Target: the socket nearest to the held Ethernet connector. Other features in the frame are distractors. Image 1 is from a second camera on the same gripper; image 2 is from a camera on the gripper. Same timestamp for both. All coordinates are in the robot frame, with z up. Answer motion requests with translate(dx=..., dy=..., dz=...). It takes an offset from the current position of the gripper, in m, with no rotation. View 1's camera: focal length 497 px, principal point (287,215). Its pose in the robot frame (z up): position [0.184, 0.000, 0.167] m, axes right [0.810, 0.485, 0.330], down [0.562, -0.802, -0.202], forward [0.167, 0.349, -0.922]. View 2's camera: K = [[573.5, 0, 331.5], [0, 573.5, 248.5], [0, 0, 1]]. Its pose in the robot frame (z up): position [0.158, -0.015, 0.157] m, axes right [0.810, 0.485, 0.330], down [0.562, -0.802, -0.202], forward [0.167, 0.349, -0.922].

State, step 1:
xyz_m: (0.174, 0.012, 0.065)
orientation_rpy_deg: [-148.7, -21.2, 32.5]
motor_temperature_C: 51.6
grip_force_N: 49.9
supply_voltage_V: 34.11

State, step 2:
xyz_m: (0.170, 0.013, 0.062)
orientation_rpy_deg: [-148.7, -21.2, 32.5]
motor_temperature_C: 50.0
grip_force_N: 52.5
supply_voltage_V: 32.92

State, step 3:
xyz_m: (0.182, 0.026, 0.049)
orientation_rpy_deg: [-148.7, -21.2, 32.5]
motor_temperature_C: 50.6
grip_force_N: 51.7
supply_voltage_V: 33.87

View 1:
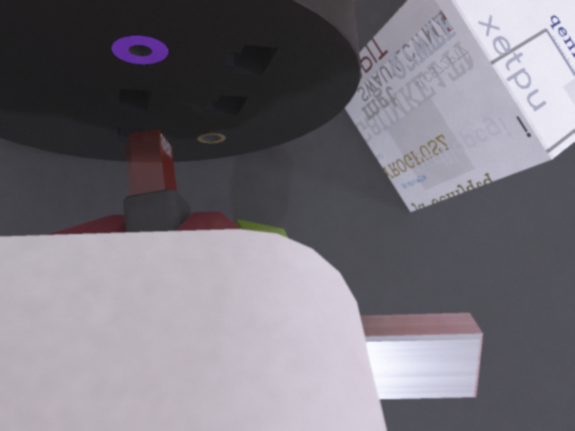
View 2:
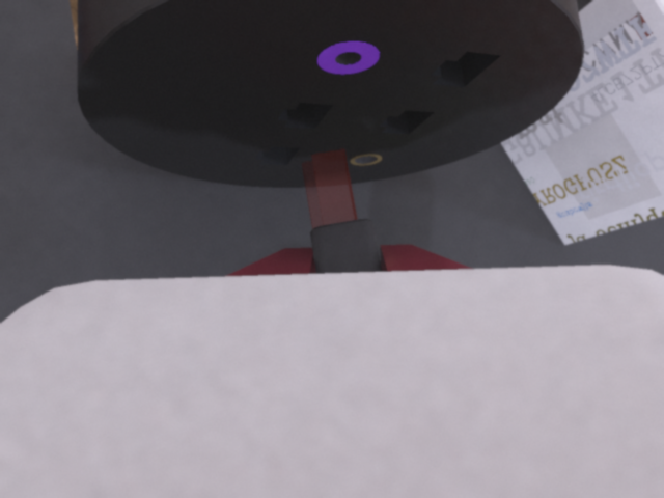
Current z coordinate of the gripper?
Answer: 0.049 m
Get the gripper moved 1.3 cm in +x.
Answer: translate(dx=0.013, dy=0.000, dz=0.000)
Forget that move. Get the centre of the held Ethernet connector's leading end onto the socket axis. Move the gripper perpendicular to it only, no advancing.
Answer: translate(dx=-0.003, dy=-0.002, dz=-0.001)
